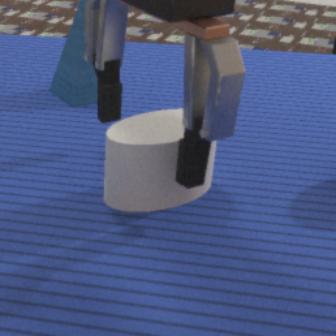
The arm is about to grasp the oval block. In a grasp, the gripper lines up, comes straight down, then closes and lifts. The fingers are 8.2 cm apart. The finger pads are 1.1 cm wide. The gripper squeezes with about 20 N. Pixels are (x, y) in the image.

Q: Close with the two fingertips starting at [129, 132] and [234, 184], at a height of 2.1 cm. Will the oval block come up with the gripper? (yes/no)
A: yes
